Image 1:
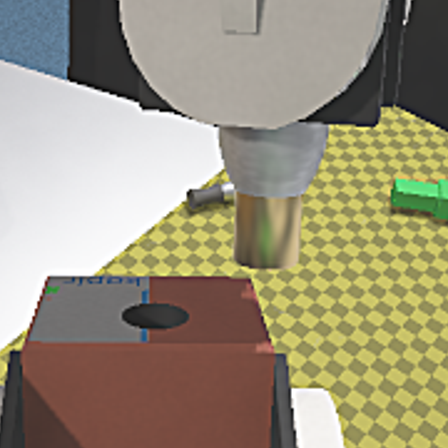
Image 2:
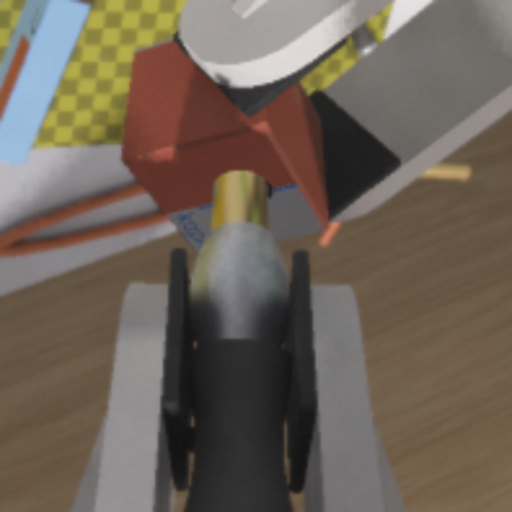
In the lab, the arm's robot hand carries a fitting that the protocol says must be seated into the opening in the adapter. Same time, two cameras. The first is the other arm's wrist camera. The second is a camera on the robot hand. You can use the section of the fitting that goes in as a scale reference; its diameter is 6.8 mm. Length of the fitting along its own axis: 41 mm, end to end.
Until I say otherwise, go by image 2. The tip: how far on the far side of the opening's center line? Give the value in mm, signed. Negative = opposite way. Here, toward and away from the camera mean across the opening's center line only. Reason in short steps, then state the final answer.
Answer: Image 2: tip at (240, 186), opening at (246, 191)
Image 1: tip at (265, 260), opening at (155, 315)
Let g be the gap along the axis, d the offset away from image 2's camera, and s the offset to the right in image 2
s ≈ -0.8 mm
In image 2 it looks -0.6 mm out along the axis: 0.8 g + 0.59 d = -0.6
In image 1 it looks 11.4 mm across the axis (right is positive): -0.93 d - 0.37 s = 11.4
Solving: g = 8.1 mm, d = -11.9 mm
Answer: -11.9
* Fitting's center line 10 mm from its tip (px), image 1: (270, 165)
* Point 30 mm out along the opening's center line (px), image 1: (159, 40)
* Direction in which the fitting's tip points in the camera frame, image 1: [-0.01, 0.96, 0.29]
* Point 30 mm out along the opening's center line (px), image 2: (246, 400)
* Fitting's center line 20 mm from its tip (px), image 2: (239, 336)
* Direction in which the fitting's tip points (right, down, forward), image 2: [0.02, -0.75, 0.67]
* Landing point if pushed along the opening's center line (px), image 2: (240, 136)
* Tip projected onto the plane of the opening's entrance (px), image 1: (261, 331)

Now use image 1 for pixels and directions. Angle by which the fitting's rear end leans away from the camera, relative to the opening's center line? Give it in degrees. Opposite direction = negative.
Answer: 0
